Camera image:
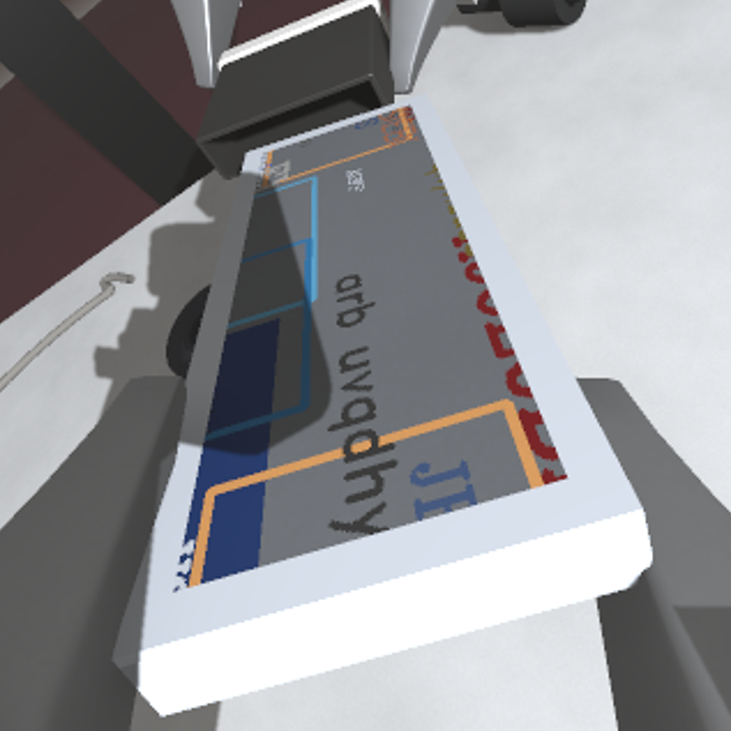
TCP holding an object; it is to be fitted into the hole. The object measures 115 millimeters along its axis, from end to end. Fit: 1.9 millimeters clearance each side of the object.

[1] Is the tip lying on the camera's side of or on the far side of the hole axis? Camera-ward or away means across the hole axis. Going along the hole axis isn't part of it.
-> Camera's side
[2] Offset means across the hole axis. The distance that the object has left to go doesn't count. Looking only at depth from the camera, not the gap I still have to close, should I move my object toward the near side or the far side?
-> Toward the far side.
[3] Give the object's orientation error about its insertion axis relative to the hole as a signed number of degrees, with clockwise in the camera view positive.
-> 6.4°
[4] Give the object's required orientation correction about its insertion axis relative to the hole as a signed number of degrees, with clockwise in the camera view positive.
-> -6.4°
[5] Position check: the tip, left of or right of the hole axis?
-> Right
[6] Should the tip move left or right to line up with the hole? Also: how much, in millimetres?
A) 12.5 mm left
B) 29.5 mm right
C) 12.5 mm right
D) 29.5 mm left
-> A
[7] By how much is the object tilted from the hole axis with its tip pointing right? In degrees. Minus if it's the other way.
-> -2.3
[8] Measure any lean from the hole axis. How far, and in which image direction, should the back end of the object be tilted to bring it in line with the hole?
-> 2.3° to the left
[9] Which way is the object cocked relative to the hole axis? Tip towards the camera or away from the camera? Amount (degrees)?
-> Away, 16.2°
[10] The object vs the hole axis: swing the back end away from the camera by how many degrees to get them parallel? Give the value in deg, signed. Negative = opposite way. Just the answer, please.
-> 16.2
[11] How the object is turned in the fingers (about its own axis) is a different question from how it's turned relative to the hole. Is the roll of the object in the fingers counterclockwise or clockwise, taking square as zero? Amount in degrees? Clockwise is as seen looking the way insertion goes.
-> Counterclockwise, 17.8°
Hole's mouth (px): (293, 131)
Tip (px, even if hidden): (341, 138)
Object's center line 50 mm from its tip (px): (351, 240)
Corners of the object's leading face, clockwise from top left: (249, 152), (424, 94), (433, 124), (261, 181)
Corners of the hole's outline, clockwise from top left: (200, 143), (369, 79), (389, 119), (226, 176)
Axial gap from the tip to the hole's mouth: 11.4 mm
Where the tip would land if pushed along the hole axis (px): (343, 112)
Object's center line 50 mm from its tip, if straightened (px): (330, 297)
